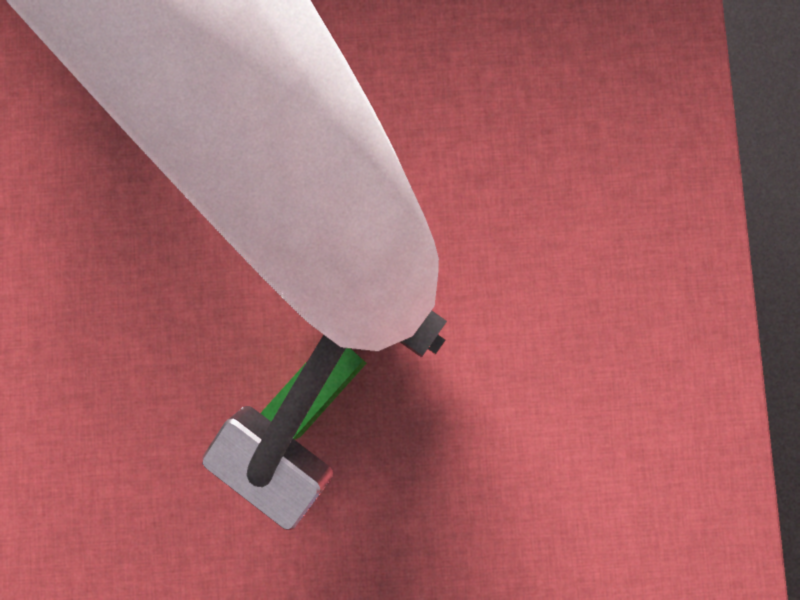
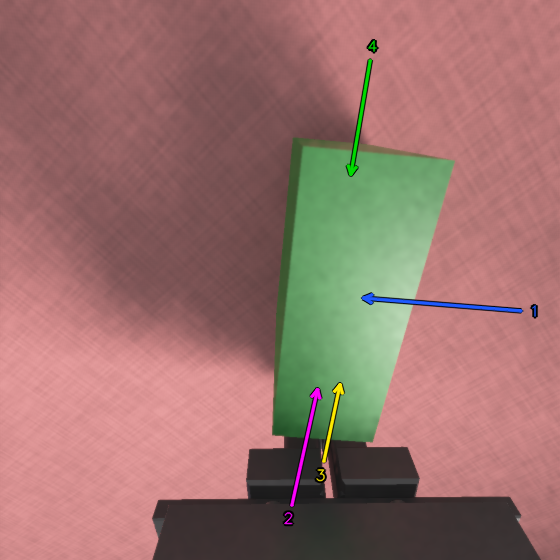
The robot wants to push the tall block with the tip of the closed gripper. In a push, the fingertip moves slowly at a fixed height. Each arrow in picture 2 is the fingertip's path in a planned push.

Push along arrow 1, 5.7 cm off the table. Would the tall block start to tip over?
Yes.
